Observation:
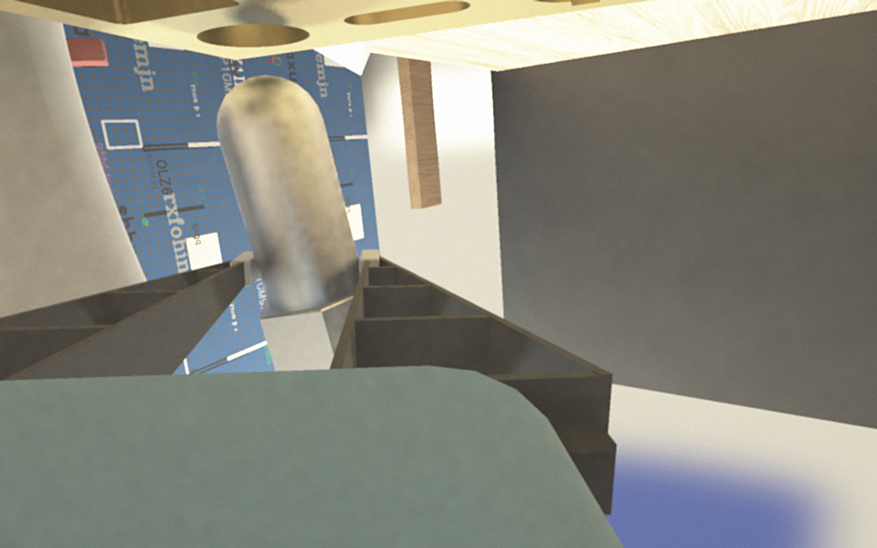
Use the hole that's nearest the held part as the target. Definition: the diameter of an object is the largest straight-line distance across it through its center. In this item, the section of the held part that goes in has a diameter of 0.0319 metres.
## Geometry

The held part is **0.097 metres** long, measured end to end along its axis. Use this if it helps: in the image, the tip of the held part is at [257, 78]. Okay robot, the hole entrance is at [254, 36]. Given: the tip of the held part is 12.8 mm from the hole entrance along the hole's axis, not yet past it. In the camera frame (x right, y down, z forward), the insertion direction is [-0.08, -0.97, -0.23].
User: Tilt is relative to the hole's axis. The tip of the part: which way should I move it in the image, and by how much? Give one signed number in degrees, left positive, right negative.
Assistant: -7°

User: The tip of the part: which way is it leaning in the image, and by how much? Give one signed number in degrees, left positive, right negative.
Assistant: 7°

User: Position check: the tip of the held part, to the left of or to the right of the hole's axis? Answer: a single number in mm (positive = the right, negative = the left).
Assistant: -1.0

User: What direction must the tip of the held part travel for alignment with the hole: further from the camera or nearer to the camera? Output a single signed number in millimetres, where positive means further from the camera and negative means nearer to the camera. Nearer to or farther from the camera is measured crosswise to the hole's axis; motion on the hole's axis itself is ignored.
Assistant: 6.0

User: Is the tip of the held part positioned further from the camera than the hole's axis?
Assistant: no
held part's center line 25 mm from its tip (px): [280, 160]
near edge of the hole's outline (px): [253, 24]
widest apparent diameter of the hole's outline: 114 px
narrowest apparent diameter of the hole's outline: 23 px
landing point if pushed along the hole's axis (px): [250, 32]
